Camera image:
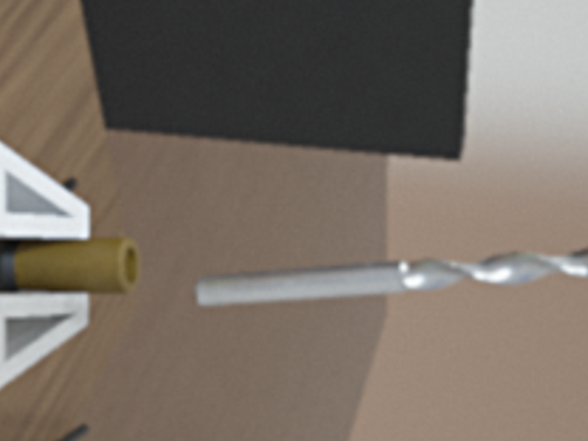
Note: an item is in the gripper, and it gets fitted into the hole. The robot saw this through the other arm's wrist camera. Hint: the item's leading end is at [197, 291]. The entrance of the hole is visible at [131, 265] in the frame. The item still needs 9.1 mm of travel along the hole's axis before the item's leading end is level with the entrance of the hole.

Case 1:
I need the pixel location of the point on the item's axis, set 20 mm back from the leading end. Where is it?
[344, 280]

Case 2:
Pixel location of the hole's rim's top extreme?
[131, 247]

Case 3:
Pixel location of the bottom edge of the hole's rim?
[130, 283]

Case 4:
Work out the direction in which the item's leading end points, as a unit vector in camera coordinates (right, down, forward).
[-0.92, 0.08, 0.38]

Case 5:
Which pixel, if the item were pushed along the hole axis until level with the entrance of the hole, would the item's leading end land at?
[136, 290]

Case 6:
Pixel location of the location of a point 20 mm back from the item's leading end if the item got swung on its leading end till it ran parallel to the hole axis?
[344, 292]

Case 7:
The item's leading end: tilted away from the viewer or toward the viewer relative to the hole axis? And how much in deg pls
2 degrees toward

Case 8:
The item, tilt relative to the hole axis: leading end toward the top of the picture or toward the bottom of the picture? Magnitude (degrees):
5 degrees down
